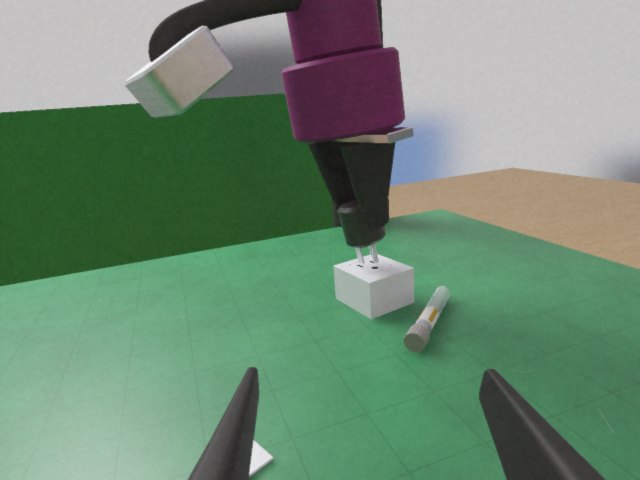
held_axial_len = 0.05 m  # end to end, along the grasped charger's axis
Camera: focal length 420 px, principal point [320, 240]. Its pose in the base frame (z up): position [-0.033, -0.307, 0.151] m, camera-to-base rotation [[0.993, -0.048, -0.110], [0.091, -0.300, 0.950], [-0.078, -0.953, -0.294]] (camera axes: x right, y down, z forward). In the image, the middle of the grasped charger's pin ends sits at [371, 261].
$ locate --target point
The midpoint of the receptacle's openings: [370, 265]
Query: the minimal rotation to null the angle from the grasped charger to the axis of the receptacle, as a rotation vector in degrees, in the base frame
[-1, 11, 0]
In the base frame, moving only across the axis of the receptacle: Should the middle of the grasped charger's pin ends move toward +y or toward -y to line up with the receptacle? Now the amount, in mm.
Can't tell exactly from this view: probably between 9.0 mm -y and 1.0 mm +y. A closer look or another angle would help.
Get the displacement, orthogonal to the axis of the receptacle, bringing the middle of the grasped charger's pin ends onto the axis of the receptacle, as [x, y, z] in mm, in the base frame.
[-1.4, -0.6, 0.0]
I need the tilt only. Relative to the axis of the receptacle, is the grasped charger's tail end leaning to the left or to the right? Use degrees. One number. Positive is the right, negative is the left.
-11
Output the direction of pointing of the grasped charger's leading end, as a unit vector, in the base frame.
[0.19, 0.02, -0.98]
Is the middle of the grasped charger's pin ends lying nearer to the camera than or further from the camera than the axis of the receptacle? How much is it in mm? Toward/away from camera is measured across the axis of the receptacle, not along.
Unclear from this view: somewhere between 5.0 mm nearer and 5.0 mm further. I'd look again from closer, or from another side.
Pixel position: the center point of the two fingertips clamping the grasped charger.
[363, 225]
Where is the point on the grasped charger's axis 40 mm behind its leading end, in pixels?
[359, 214]
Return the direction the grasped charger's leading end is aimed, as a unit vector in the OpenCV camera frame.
[0.26, 0.92, 0.28]
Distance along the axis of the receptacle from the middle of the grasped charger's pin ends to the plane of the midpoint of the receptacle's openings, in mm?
3.6 mm
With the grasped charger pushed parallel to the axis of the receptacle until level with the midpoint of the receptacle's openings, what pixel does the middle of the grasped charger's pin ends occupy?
[372, 265]
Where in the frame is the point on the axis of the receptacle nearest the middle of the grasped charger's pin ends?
[370, 261]
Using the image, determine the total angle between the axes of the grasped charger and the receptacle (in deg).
11 deg
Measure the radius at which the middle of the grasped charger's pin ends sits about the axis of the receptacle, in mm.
1.5 mm
